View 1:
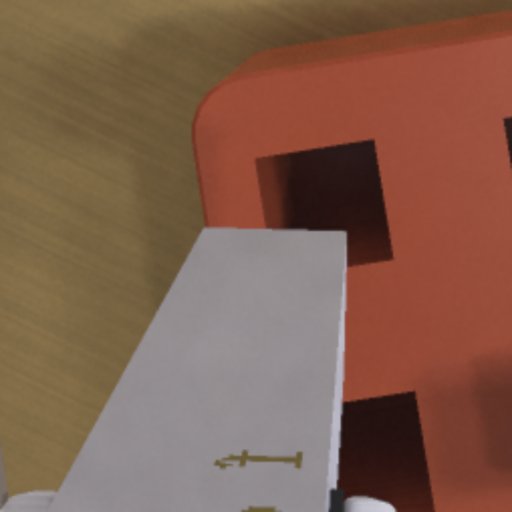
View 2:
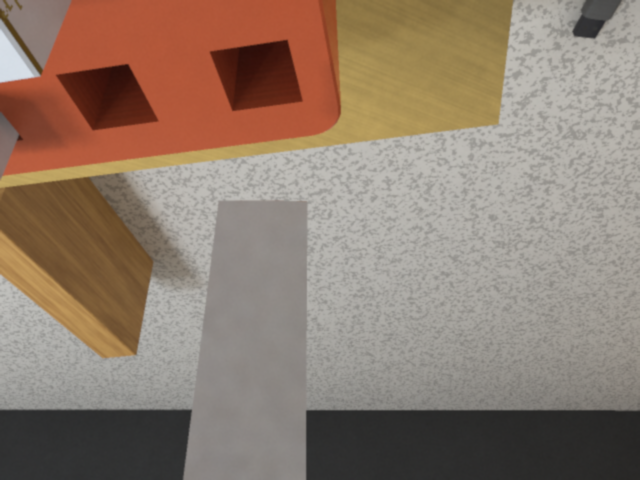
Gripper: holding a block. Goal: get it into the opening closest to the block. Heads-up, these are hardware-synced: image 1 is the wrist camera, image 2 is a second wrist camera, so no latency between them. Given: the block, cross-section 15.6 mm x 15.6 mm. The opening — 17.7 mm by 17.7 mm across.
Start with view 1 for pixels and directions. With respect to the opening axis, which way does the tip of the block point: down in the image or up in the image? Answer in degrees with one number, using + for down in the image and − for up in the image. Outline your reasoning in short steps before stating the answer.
Tip at [274, 299]
30 mm back along its center line: [245, 410]
If it were straight, that would be at [243, 402]
The difference has a component of 8.8 px down in the image
At about 12.0 px/mm, that's 8.8 / 12.0 = 0.7 mm
Its tail end leans asin(0.7 / 30) = 1° that way, so its tip points up in the image
So: -1
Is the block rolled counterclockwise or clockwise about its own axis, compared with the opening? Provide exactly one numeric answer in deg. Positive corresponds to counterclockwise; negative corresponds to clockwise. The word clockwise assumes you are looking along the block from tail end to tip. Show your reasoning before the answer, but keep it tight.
Across its tip, its midline runs from [208, 297] to [339, 301]
Matched to the opening, that would run from [209, 309] to [338, 289]
So it's rolled about 11° clockwise
So: -11
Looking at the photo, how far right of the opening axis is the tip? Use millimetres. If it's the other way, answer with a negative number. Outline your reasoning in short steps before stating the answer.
Tip at [274, 299], opening at [324, 208]
Gap along the axis ≈ 43.3 mm
Pushed straight in, it lands at [299, 213]
Its miss has a component of 24.5 px left
Scale that way ≈ 6.87 px/mm
Offset = 24.5 / 6.87 = 3.6 mm
So: -3.6
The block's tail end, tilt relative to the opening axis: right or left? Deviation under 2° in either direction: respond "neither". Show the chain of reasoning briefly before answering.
Tip at [274, 299]
30 mm back along its center line: [245, 410]
If it were straight, that would be at [243, 402]
The difference has a component of 1.6 px right
At about 11.84 px/mm, that's 1.6 / 11.84 = 0.1 mm
Its tail end leans asin(0.1 / 30) = 0° that way
So: neither
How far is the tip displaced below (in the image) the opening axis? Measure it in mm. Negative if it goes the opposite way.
0.7
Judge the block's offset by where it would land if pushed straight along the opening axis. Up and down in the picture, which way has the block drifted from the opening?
Down
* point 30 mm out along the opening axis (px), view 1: [313, 262]
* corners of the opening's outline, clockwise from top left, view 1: [254, 158], [374, 138], [394, 259], [273, 279]
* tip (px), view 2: [265, 225]
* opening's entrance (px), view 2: [258, 77]
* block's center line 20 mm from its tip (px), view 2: [260, 319]
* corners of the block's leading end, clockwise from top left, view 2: [223, 200], [303, 200], [303, 248], [231, 247]
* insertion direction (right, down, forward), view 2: [-0.01, -0.82, 0.57]
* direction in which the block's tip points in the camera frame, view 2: [-0.01, -0.81, 0.59]
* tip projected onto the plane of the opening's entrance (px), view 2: [273, 75]
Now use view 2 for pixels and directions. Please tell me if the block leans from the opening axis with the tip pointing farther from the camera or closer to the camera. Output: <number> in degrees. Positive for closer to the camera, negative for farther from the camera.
-1
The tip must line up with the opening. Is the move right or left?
left
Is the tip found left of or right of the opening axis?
right
